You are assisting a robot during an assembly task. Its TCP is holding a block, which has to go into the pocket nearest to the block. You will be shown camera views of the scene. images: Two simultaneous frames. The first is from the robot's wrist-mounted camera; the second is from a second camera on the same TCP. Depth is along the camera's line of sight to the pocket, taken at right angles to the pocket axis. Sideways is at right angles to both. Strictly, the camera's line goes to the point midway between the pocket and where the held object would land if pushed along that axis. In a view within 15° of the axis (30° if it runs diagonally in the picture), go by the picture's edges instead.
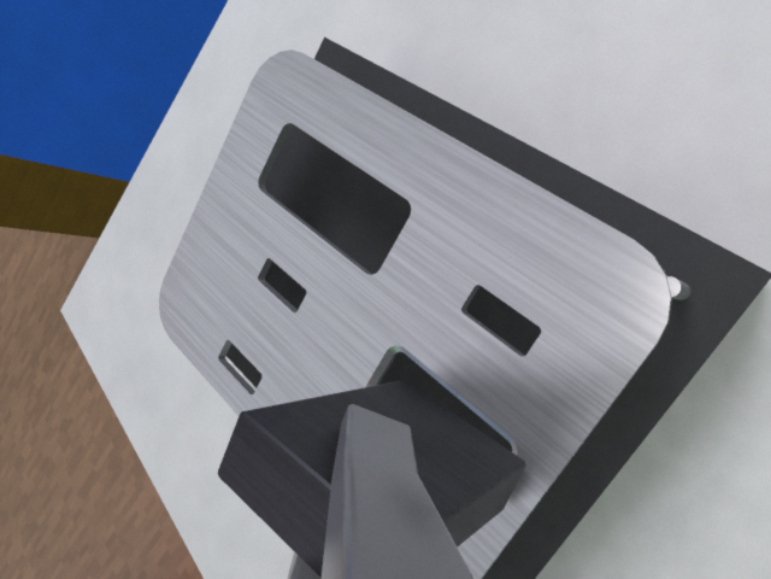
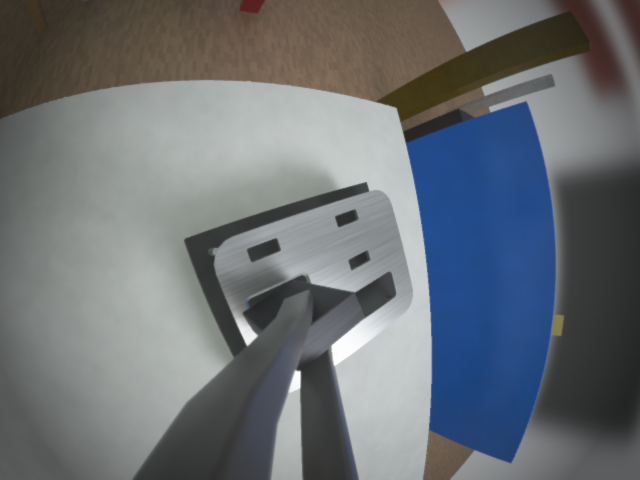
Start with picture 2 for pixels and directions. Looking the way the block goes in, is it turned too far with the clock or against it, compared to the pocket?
Against it

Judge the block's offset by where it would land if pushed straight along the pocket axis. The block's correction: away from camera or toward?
Away from the camera.

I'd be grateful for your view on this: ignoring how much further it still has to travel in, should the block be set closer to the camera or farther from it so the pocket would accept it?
farther

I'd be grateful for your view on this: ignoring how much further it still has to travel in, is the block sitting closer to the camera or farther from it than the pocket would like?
closer

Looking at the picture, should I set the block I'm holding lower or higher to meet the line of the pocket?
higher
